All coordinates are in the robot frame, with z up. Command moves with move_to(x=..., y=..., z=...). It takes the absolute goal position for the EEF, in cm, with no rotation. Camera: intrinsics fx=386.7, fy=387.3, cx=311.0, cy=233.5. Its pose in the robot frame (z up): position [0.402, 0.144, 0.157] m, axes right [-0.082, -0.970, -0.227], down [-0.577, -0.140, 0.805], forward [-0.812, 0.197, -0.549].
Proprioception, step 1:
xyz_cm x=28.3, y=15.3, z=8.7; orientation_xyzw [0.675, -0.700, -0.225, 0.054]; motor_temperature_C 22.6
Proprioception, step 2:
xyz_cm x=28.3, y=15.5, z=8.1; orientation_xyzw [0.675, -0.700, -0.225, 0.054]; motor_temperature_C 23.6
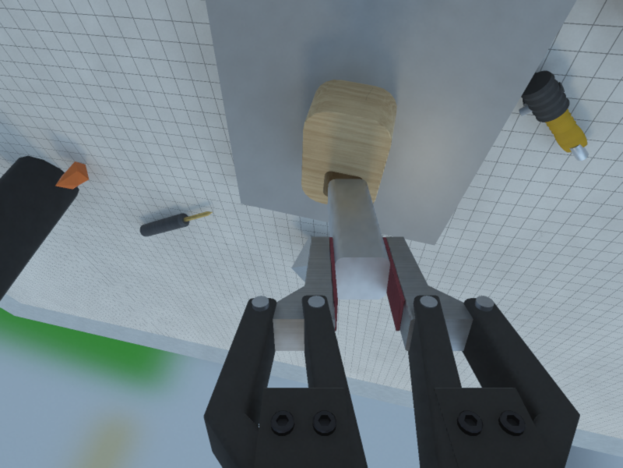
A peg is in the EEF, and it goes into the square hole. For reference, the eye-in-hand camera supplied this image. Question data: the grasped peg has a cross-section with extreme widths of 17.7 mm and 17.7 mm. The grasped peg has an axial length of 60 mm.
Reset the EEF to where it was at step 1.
move_to(x=28.3, y=15.3, z=8.7)
